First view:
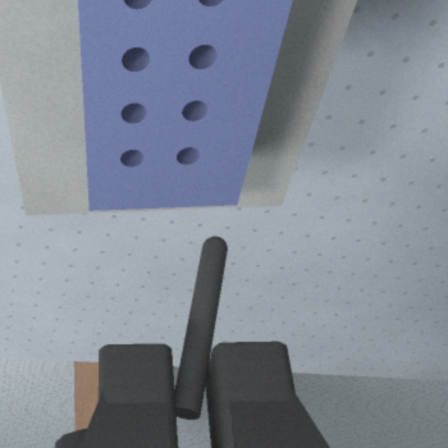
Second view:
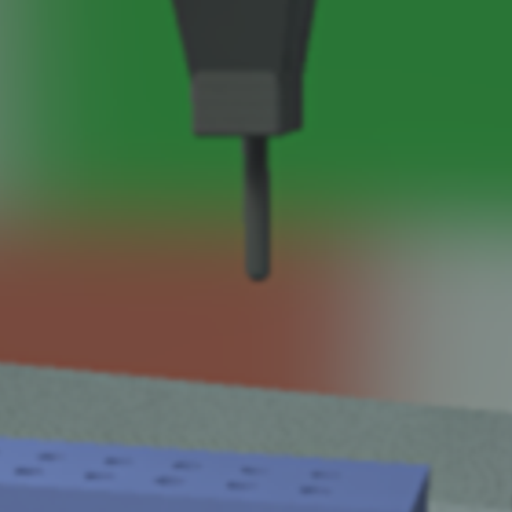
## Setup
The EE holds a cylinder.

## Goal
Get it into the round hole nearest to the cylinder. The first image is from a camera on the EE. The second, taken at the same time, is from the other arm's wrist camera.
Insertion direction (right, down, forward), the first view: [-0.04, -0.87, 0.50]
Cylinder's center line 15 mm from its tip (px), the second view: [256, 186]
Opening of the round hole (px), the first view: [194, 111]
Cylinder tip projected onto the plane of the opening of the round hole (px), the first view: [194, 110]
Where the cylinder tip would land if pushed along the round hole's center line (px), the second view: [254, 470]
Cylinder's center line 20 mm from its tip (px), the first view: [197, 347]
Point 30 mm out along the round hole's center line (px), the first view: [216, 239]
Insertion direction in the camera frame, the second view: [-0.04, 0.96, 0.29]
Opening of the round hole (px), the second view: [256, 470]
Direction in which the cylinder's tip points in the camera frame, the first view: [0.23, -0.85, 0.47]
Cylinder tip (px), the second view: [258, 280]
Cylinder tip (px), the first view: [216, 239]
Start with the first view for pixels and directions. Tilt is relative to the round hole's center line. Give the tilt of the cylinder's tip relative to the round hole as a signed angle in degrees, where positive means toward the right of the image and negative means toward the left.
+15°
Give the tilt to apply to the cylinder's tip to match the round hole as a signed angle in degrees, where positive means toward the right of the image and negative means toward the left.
-15°
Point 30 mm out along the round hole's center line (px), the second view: [260, 282]
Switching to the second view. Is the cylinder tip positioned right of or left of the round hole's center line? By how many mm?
0 mm
